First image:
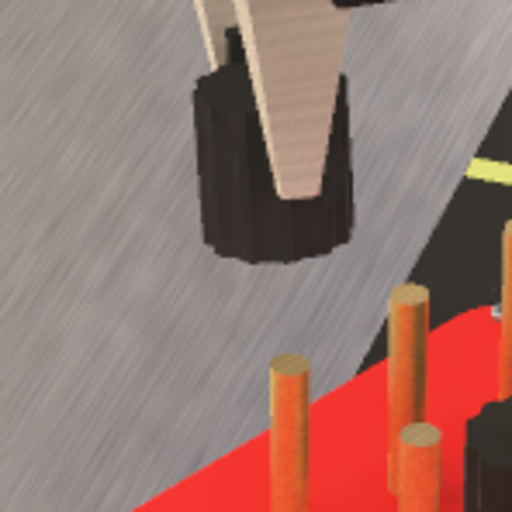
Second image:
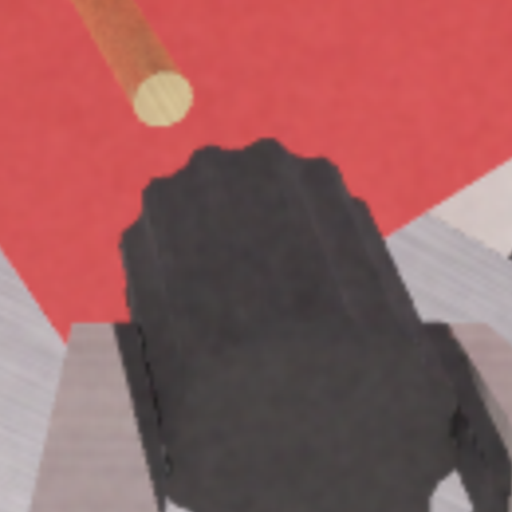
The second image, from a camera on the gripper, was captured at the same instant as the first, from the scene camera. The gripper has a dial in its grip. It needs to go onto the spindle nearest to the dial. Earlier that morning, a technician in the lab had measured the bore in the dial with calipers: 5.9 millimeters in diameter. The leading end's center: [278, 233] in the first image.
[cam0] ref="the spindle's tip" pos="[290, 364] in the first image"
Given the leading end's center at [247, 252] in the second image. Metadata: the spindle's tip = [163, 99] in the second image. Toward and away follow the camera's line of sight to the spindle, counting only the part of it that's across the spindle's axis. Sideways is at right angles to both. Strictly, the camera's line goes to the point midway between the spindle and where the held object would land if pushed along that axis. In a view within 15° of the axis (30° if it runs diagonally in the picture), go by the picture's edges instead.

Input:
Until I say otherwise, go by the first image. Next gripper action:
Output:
Tilt the dial's back end 2.8 deg right and 8.7 deg closer to the camera, pivoting on its leading end. Shift the dial 0.0014 m right. Then slide it straight on.
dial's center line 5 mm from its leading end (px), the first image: [276, 200]
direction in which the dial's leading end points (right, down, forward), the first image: [0.08, 0.89, 0.45]
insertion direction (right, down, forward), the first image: [0.04, 0.81, 0.58]
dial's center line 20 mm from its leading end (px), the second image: [303, 424]
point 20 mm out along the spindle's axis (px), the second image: [237, 220]
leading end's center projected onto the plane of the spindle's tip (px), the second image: [162, 113]
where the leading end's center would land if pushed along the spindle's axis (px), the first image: [280, 366]
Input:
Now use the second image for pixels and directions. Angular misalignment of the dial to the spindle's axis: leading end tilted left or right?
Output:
right
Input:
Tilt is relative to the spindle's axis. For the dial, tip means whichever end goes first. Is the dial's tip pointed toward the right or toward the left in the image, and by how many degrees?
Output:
Toward the right, 8.1°
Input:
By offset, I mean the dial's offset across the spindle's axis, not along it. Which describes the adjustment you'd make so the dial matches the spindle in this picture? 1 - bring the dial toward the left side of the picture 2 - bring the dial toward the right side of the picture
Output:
2
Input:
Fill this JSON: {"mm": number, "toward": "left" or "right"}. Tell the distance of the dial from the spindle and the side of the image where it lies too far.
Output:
{"mm": 0.7, "toward": "left"}
